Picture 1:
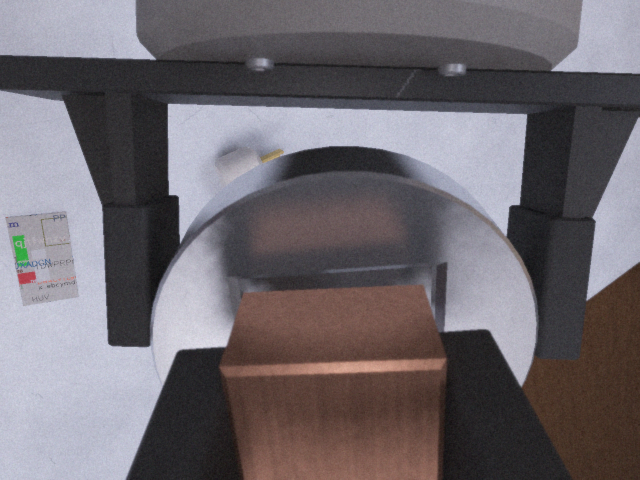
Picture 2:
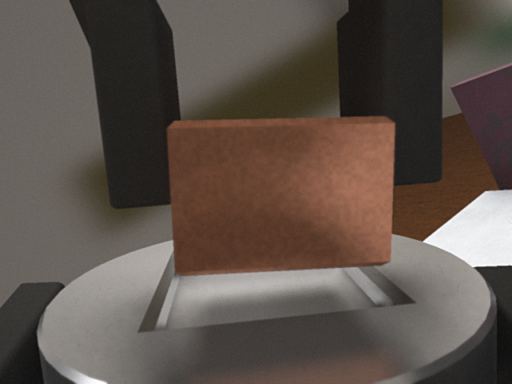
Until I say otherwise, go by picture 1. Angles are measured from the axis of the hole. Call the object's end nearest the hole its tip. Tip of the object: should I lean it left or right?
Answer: Left.
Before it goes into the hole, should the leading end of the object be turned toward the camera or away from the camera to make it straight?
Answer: toward
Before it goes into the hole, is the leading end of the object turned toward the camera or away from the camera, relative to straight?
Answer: away
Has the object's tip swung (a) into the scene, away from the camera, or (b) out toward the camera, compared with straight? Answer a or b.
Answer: a
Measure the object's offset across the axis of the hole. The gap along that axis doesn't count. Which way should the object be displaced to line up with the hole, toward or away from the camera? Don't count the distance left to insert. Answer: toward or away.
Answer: away
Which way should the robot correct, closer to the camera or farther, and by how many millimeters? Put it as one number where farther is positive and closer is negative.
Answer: +5.8 mm
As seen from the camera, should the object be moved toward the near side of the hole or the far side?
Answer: far
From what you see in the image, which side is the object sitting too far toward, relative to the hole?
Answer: The left
